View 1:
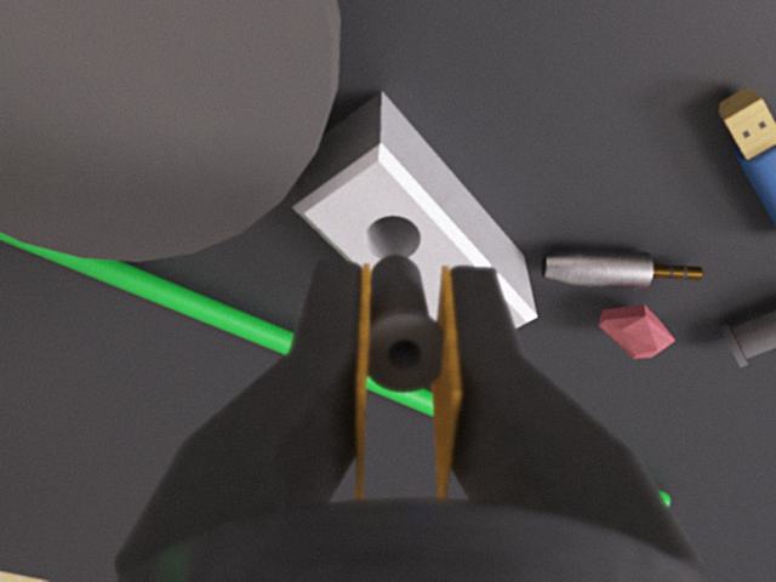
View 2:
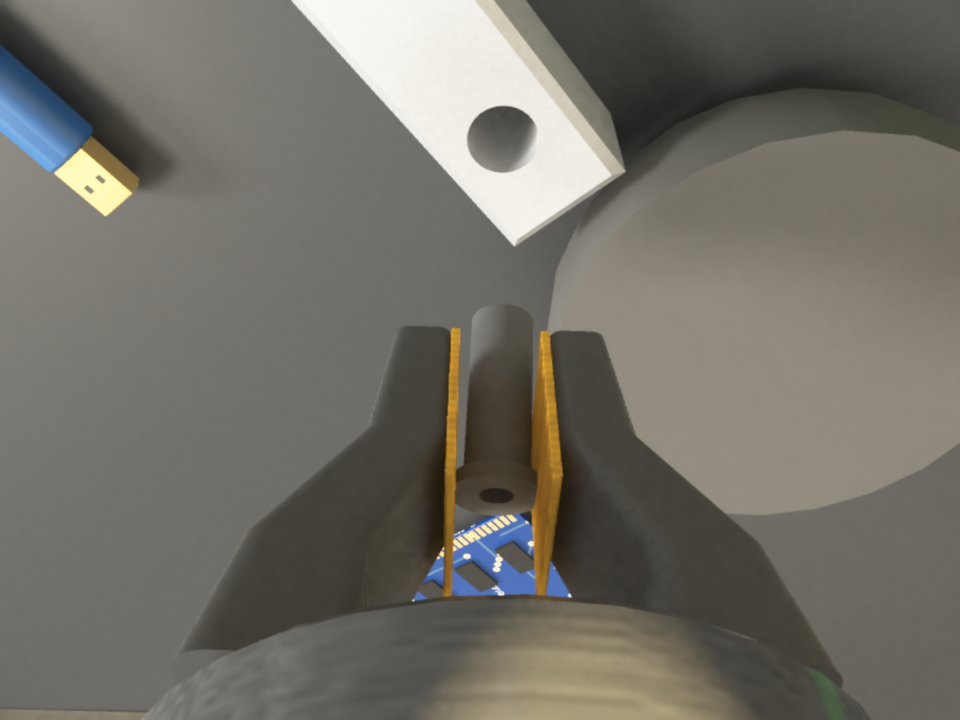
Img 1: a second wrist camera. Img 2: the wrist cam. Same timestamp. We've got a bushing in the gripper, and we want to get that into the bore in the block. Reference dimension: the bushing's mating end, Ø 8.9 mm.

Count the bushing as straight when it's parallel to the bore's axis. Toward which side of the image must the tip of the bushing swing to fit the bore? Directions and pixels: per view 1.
Right
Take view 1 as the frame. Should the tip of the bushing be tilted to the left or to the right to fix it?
The tip should be tilted to the right.
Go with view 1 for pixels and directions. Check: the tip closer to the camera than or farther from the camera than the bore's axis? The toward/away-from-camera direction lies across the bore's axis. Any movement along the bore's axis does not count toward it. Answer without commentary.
Closer
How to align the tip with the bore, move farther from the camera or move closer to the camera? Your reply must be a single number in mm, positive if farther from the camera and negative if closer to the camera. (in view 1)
13.7
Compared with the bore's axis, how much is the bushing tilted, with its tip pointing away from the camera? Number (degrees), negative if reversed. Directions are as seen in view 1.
17
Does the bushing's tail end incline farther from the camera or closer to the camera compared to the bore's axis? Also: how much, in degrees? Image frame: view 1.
Closer, 17 degrees
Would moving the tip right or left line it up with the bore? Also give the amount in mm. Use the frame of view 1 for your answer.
Left, 0.4 mm
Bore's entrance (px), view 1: (393, 238)
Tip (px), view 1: (395, 279)
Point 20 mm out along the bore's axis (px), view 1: (393, 299)
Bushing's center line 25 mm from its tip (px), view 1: (403, 346)
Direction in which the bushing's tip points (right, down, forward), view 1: [-0.04, -0.38, 0.92]
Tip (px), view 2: (502, 322)
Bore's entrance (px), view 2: (502, 140)
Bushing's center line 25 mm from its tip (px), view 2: (497, 477)
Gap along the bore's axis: 31.2 mm
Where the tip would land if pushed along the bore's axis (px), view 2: (499, 214)
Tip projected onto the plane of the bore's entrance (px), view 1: (394, 182)
